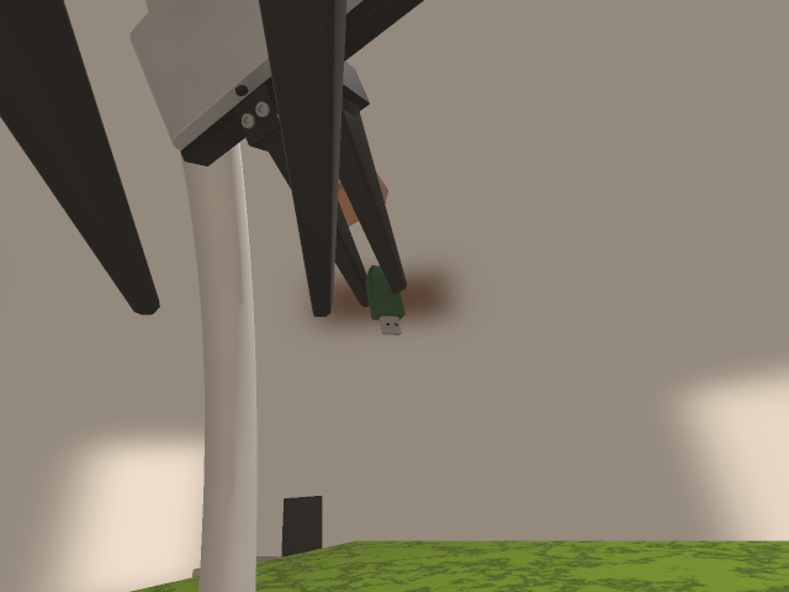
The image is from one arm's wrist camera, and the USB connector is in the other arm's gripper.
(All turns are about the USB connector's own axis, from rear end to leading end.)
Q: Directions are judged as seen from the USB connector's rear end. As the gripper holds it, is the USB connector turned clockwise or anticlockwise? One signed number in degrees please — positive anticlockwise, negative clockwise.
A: -30
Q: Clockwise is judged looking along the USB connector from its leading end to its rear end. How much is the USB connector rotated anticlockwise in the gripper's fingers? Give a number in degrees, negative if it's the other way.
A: +30
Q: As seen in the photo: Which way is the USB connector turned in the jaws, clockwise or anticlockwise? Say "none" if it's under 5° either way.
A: Anticlockwise
